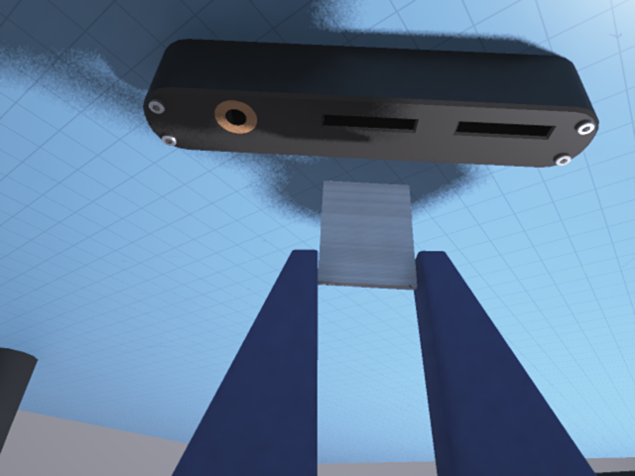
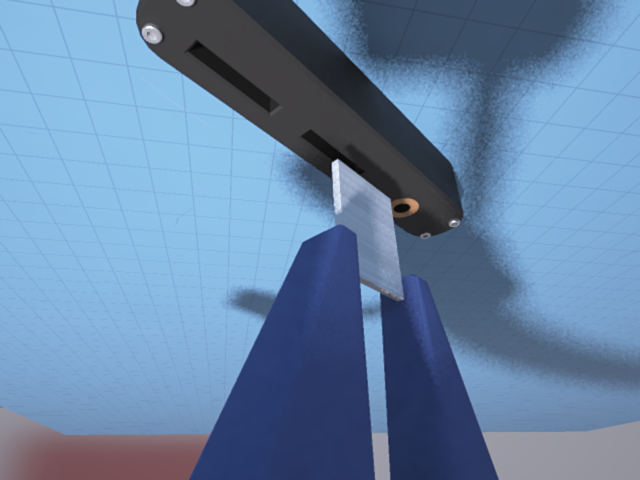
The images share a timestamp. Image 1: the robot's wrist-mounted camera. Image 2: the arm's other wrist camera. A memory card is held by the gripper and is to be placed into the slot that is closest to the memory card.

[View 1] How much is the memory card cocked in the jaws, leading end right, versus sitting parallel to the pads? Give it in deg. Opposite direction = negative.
3
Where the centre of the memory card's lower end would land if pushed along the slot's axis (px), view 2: (358, 142)
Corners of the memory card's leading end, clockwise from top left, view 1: (323, 180), (409, 184), (407, 189), (323, 185)
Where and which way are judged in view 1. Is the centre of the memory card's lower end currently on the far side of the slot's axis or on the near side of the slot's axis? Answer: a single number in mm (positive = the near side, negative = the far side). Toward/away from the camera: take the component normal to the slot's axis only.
-9.2
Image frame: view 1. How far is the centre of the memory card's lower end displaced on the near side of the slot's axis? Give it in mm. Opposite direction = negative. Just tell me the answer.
-9.2
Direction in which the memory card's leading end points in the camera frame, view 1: [0.06, -0.83, 0.55]
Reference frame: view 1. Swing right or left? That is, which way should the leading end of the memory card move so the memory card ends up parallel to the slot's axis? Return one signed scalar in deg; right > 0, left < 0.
0
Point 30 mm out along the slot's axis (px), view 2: (339, 240)
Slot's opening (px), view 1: (369, 123)
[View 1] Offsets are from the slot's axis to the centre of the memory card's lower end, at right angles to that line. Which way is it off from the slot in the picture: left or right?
Left
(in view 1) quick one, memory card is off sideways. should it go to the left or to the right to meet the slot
to the right
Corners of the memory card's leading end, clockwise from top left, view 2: (331, 162), (337, 158), (390, 198), (384, 201)
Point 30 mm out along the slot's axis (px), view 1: (370, 208)
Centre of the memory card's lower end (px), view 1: (365, 184)
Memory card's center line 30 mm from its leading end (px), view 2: (372, 279)
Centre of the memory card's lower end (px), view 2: (362, 181)
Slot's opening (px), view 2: (334, 156)
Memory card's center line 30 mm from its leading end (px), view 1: (366, 278)
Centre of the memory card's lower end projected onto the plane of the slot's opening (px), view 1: (365, 147)
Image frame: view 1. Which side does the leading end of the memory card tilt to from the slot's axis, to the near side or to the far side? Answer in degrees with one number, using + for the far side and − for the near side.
0
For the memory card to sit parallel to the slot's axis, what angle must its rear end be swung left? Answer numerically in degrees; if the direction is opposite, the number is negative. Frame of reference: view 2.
0
